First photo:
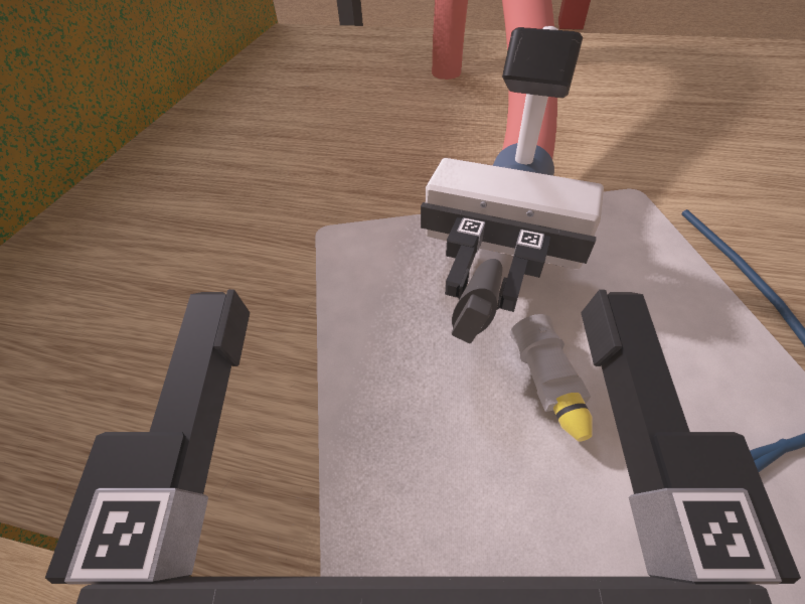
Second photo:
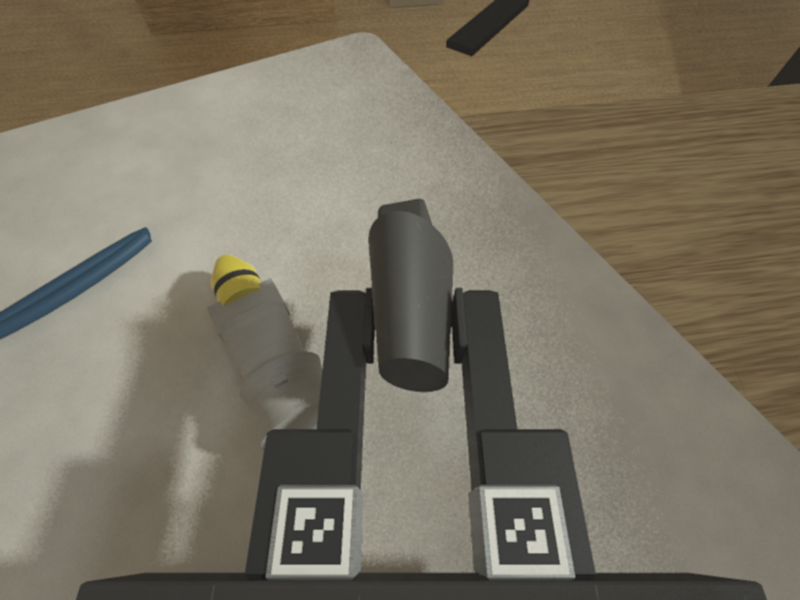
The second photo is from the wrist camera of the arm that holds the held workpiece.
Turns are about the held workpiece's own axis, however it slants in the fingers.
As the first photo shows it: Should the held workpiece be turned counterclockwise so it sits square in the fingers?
Yes
